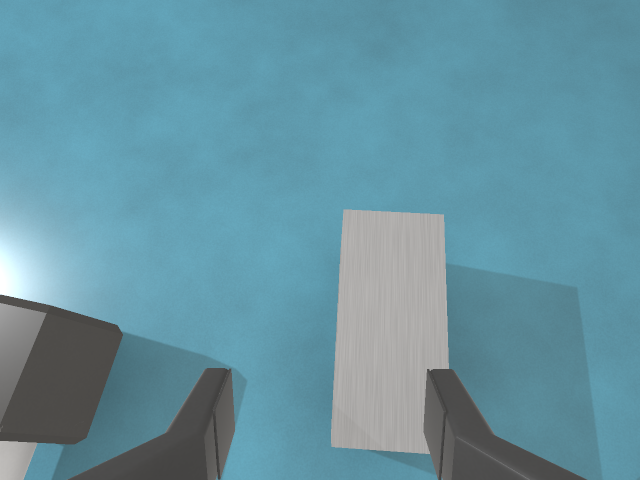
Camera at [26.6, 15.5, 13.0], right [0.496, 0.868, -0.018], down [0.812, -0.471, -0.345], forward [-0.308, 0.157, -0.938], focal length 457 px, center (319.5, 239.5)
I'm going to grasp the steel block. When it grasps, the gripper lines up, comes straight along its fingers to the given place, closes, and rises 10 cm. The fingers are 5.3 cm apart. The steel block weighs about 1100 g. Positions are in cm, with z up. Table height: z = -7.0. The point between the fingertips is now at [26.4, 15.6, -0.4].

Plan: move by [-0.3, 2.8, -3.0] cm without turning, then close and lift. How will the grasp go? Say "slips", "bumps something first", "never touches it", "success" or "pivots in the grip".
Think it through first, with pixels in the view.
Open fingertips: [318, 350] and [470, 350]
Their height above the table: 3.6 cm
Way in: clear.
The fingers overlap it by 2.4 cm from their tips.
Width at the pads: 3.5 cm
Once gripped, the pads press on it head-on.
Weight: about 1100 g
Center of mass: [383, 332]
The pads can hold that.
Answer: success
